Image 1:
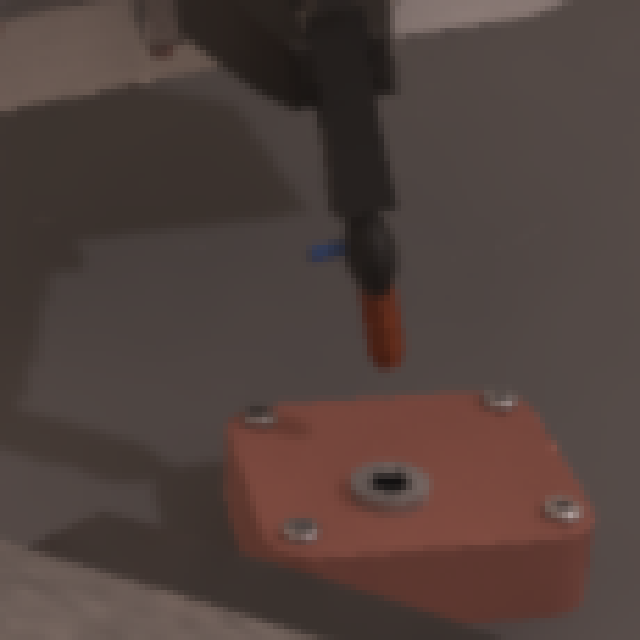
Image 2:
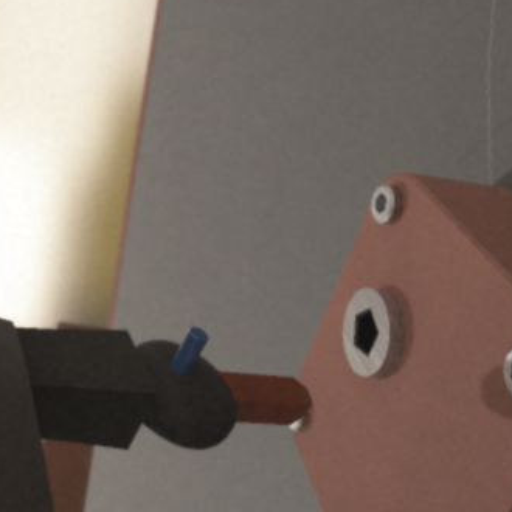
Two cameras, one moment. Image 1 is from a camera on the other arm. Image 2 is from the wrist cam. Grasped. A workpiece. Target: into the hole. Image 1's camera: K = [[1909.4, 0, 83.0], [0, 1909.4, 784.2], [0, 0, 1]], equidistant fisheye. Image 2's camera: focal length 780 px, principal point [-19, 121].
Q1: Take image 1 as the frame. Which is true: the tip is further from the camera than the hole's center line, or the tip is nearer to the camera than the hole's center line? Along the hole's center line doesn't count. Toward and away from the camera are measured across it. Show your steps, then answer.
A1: Image 1: tip at [388, 367], hole at [390, 482]
Image 2: tip at [303, 400], hole at [365, 331]
Let g be the gap along the axis, d the offset away from image 1's camera, and s the offset to the right in image 1
s ≈ -1.1 mm
In image 1 it looks 17.1 mm out along the axis: 0.86 g + 0.51 d = 17.1
In image 2 it looks 6.3 mm out along the axis: 0.88 g - 0.31 d + 0.37 s = 6.3
Solving: g = 12.2 mm, d = 13.0 mm
Final answer: further
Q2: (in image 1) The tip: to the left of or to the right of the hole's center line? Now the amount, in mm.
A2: left, 1.1 mm
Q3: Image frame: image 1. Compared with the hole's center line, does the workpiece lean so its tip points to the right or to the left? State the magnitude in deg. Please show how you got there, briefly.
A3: Tip at [388, 367]
50 mm back along its center line: [333, 35]
If it were straight, that would be at [399, 47]
The difference has a component of 67.8 px to the left
At about 7.2 px/mm, that's 67.8 / 7.2 = 9.4 mm
Its back end leans asin(9.4 / 50) = 11° that way, so its tip points to the right
Final answer: right, 11 degrees
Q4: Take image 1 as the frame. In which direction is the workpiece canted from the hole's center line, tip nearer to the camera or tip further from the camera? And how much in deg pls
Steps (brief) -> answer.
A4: If it were straight, the workpiece would be seen about 62° from end-on
It's seen about 75° from end-on
Its back end leans 75 - 62 = 13° further from the camera, so its tip points nearer to the camera
Final answer: nearer, 13 degrees
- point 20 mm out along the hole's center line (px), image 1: [396, 360]
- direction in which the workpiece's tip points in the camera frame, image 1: [0.20, 0.88, 0.44]
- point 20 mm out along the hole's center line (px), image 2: [220, 309]
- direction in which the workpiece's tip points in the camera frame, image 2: [0.94, 0.16, 0.30]
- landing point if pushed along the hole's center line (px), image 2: [400, 415]
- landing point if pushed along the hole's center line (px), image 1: [385, 437]
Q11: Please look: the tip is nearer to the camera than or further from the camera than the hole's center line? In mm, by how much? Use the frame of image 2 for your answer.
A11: nearer, 8.7 mm
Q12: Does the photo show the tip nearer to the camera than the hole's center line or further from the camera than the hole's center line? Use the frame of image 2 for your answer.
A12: nearer
